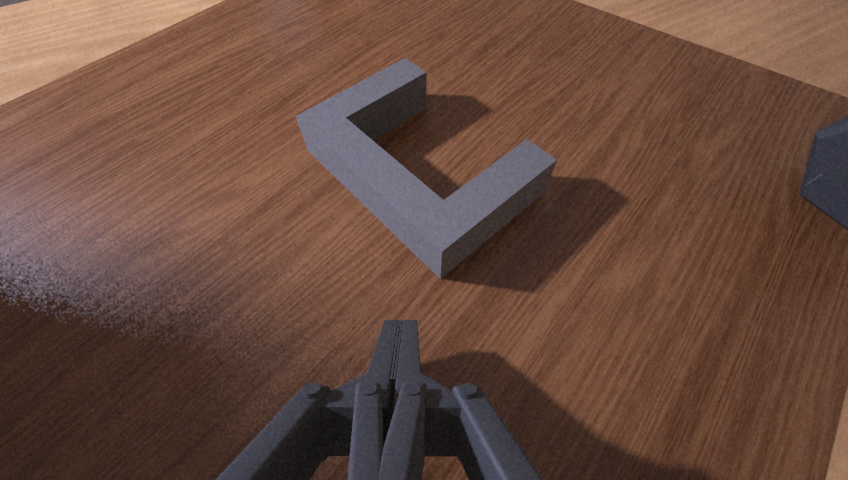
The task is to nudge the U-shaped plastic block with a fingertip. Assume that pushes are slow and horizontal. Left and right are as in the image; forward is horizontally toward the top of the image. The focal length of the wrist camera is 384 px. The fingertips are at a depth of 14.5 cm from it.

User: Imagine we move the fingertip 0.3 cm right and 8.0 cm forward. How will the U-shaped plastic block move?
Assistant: It slides, and turns counterclockwise by about 20° (seen from above).

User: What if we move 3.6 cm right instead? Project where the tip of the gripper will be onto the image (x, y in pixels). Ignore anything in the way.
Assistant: (496, 339)

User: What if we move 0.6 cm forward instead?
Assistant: (401, 325)
